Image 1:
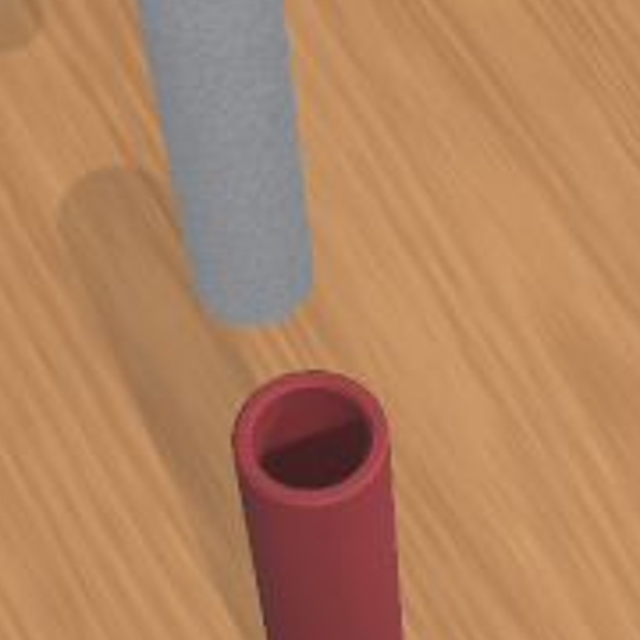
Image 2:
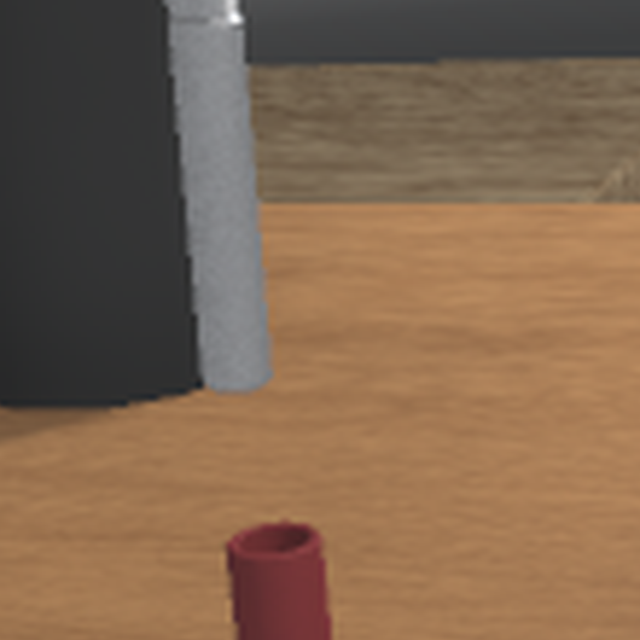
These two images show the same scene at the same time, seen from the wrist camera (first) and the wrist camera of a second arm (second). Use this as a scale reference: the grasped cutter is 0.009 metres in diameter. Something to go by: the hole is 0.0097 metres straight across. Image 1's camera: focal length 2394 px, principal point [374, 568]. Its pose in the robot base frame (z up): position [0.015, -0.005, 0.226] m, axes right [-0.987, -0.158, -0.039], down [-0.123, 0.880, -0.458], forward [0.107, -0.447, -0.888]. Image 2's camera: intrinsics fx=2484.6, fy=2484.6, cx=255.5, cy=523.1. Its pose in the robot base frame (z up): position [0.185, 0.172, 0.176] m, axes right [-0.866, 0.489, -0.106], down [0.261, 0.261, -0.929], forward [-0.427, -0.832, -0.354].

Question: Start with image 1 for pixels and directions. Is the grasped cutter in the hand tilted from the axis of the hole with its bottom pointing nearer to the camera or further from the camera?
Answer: further

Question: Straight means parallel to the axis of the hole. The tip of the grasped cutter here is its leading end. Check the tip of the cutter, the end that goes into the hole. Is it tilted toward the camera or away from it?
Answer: Away from it

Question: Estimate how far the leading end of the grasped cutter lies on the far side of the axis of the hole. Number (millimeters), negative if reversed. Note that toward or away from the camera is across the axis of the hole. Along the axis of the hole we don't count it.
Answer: 0.5

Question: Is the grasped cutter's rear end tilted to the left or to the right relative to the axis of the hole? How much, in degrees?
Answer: 0°

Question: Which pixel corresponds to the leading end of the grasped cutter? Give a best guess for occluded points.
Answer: [253, 279]

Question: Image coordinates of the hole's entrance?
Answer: [310, 435]

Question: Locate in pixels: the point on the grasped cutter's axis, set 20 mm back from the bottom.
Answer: [228, 116]

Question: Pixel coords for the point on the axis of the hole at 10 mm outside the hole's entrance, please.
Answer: [301, 369]

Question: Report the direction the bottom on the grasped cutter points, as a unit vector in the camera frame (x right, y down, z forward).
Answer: [0.04, 0.43, 0.90]

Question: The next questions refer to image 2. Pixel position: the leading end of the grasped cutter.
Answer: [238, 384]

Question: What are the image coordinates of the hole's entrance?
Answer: [273, 538]

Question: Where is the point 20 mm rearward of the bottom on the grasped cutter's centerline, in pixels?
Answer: [224, 234]

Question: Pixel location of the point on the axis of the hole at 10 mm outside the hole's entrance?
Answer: [265, 468]

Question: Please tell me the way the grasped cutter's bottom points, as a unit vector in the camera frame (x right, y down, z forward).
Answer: [0.08, 0.92, 0.38]

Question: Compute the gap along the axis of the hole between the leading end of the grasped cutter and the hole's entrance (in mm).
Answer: 22.3 mm

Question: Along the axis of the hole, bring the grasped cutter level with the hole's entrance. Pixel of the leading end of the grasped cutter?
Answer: [256, 544]

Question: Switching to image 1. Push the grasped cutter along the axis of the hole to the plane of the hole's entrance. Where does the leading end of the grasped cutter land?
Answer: [276, 433]

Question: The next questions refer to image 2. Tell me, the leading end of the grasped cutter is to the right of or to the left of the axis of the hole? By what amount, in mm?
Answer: left, 2.3 mm

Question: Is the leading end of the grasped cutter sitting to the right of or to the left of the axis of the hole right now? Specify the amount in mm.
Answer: left, 2.3 mm

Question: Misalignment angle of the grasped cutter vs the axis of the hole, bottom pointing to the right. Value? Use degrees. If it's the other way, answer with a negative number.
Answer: -1
